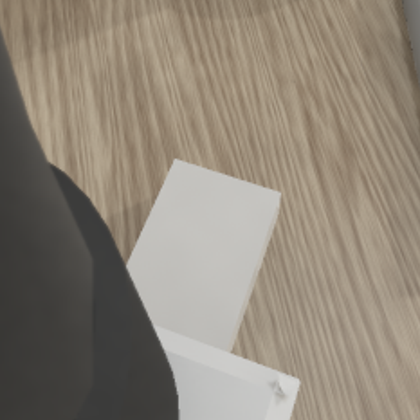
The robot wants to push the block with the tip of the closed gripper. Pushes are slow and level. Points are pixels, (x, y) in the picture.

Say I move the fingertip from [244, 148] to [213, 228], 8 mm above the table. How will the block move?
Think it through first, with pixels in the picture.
In the picture, it goes mostly down.
The center of mass is at [196, 266].
The push's line passes through the center of mass.
Pushing down, through the center of mass, slides it with almost no turn.
Answer: It slides along with almost no turn.
